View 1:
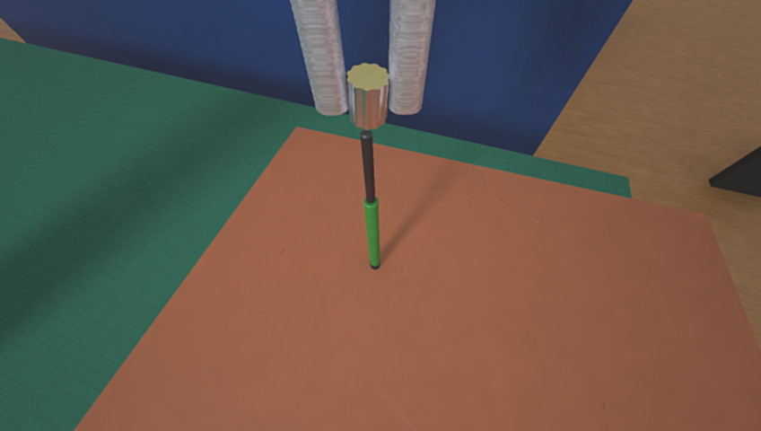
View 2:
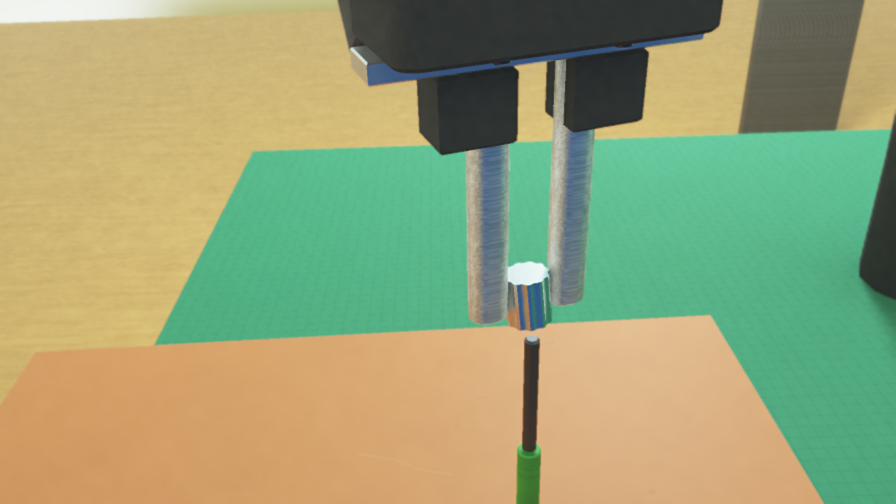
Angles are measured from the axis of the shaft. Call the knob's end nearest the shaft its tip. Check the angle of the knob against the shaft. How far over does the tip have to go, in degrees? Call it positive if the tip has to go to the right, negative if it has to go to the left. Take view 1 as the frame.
+3°
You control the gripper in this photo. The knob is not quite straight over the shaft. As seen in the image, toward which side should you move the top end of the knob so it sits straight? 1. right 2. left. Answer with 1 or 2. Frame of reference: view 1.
2
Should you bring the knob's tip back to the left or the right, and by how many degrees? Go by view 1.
The right, 3°
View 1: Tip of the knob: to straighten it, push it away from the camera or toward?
Toward
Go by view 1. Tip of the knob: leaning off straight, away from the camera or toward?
Away
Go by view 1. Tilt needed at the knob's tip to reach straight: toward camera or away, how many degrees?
Toward, 4°
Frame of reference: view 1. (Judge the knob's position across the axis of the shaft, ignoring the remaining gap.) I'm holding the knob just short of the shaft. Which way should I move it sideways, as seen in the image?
Left.
